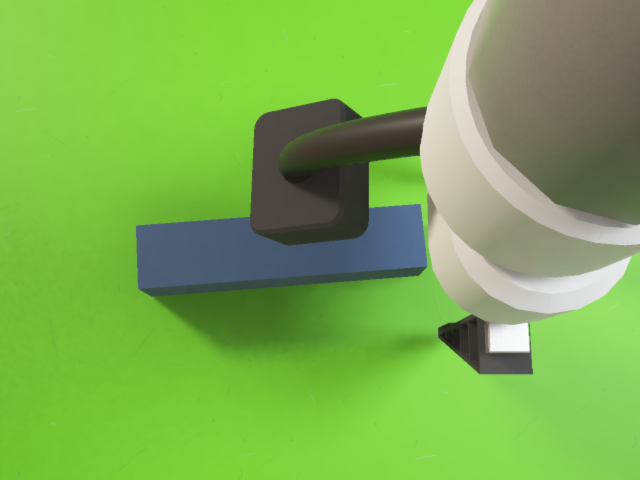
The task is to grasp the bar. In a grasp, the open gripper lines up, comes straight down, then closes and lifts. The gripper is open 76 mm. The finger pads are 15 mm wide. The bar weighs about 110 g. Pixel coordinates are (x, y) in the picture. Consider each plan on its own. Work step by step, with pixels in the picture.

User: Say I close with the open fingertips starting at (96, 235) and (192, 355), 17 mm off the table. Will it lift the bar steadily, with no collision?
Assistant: Way in: clear.
The fingers overlap it by 13 mm from their tips.
They only catch its edge, so the first finger pushes it aside.
Answer: No

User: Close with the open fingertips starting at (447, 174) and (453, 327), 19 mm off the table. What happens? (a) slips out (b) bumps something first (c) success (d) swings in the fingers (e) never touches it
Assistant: Way in: clear.
Between the pads: nothing. They close 6 mm to the side of it.
Answer: e

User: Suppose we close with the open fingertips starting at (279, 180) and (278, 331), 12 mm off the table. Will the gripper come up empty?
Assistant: Way in: clear.
The fingers overlap it by 19 mm from their tips.
Width at the pads: 30 mm
Once gripped, the pads press on it head-on.
Weight: about 110 g
Center of mass: (282, 251), 2 mm horizontally from the middle of where it's gripped
The pads can hold that.
Answer: No.

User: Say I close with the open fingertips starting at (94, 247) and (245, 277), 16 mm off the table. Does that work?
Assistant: Way in: a finger hits the bar at (249, 259).
Answer: No

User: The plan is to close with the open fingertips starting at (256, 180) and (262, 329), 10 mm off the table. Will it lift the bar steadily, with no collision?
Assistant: Way in: clear.
The fingers overlap it by 20 mm from their tips.
Width at the pads: 30 mm
Once gripped, the pads press on it head-on.
Weight: about 110 g
Center of mass: (282, 251), 12 mm horizontally from the middle of where it's gripped
The pads can hold that.
Answer: Yes

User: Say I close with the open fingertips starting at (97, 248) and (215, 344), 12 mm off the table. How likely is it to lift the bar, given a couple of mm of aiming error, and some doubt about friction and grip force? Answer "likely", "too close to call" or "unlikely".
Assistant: Way in: clear.
The fingers overlap it by 19 mm from their tips.
They meet a corner or a slope.
That's too steep for friction to hold.
Answer: unlikely

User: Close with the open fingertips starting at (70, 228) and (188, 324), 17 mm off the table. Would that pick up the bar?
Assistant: Way in: clear.
The fingers overlap it by 14 mm from their tips.
They meet a corner or a slope.
That's too steep for friction to hold.
Answer: No

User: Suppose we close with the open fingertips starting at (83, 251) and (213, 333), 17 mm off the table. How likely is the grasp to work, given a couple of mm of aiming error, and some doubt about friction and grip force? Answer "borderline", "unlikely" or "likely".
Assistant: Way in: clear.
The fingers overlap it by 13 mm from their tips.
They meet a corner or a slope.
That's too steep for friction to hold.
Answer: unlikely
